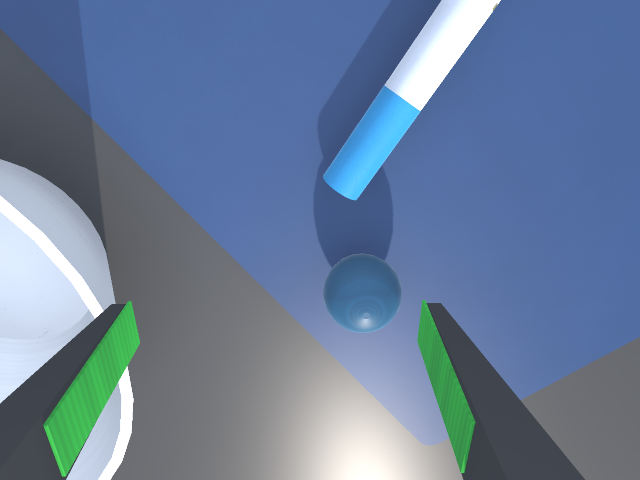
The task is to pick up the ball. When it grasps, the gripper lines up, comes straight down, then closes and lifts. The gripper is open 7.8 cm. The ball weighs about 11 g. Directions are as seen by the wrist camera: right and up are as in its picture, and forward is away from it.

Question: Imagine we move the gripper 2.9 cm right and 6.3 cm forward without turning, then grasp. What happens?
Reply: It's held firmly, and lifts cleanly.

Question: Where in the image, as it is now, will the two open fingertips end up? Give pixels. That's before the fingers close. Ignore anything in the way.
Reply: [269, 293] and [455, 293]

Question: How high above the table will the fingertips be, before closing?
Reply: 1.6 cm
